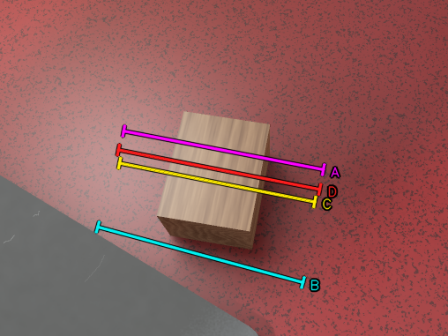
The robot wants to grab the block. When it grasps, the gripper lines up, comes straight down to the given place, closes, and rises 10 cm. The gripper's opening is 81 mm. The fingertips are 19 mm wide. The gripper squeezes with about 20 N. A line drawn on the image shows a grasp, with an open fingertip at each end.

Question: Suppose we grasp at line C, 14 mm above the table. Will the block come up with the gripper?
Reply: Yes.
